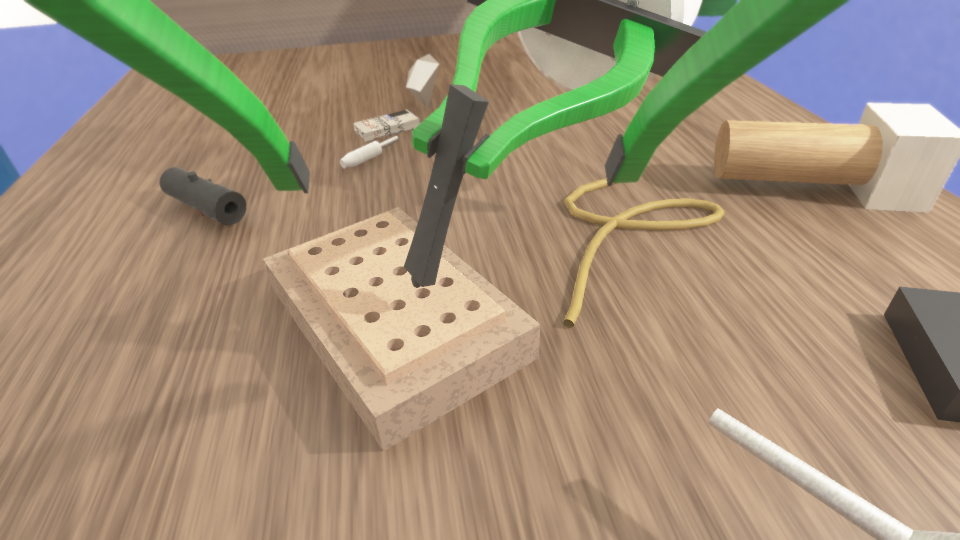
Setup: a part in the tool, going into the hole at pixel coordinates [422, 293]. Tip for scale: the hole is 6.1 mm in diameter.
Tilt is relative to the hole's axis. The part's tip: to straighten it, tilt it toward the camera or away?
Away, by 2°.
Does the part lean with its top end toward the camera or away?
away
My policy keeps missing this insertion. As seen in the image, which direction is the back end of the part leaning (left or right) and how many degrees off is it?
Right, 19 degrees
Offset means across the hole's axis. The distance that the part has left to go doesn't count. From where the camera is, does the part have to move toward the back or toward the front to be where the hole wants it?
back
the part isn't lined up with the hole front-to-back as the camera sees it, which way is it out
forward, toward the camera
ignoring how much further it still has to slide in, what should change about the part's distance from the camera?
make it farther
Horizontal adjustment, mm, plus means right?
1.9 mm
